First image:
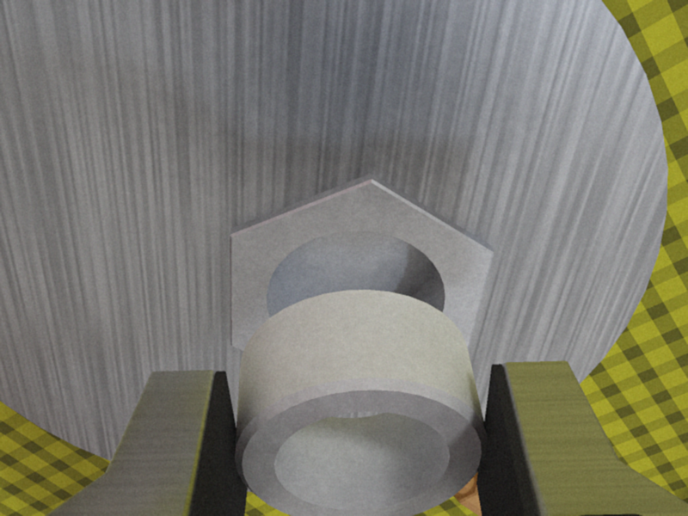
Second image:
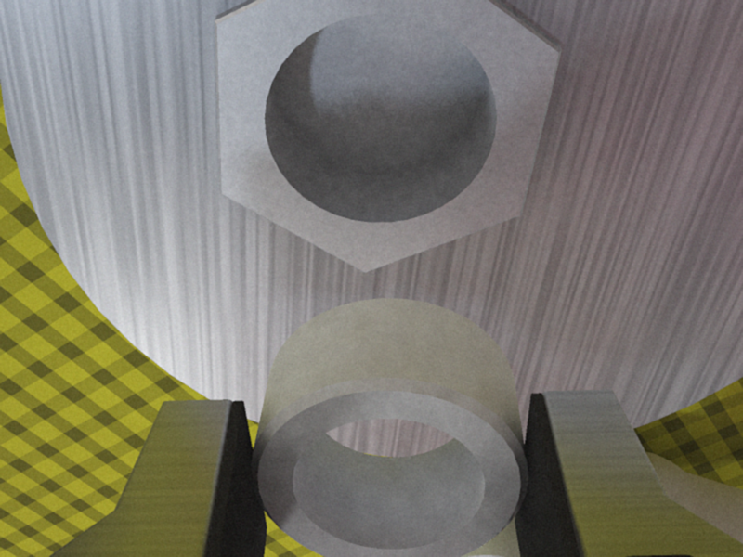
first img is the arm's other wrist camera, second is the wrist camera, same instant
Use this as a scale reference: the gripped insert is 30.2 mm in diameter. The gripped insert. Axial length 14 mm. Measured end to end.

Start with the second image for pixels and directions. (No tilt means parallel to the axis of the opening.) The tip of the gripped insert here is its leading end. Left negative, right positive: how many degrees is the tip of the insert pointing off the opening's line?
3°
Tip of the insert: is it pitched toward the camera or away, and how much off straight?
Away, 4°
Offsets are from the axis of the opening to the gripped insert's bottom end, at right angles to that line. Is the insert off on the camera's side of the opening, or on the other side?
the other side
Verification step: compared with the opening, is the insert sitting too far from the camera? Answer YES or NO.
YES
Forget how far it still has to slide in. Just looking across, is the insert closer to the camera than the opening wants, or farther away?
farther away
